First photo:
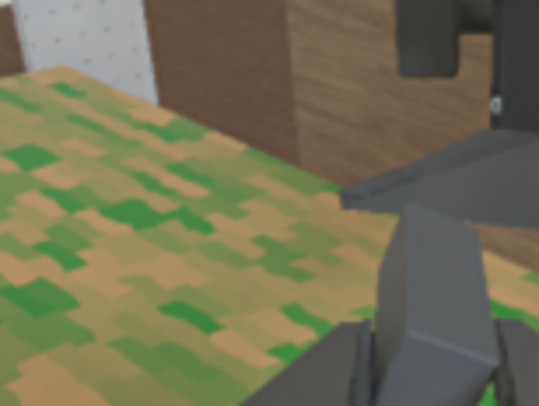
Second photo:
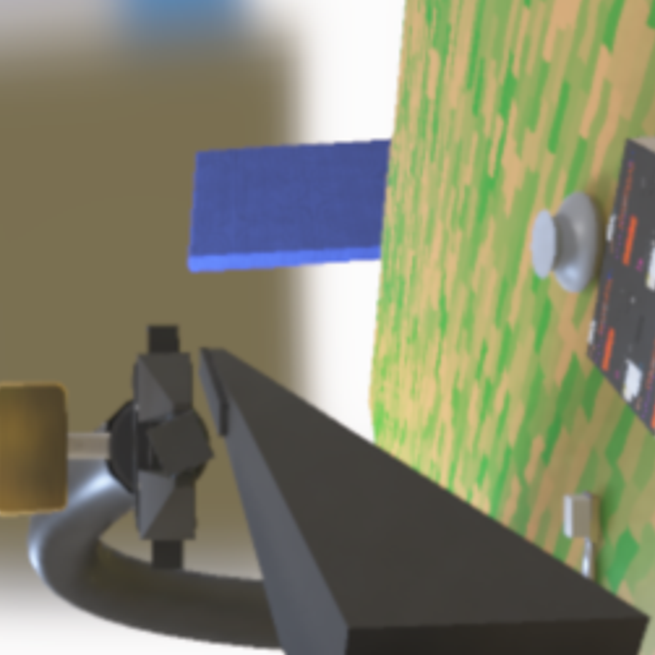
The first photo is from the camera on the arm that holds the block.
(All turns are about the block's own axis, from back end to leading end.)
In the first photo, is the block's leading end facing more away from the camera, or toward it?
Away
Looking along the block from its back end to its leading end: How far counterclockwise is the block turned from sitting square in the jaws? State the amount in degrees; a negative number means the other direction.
-23
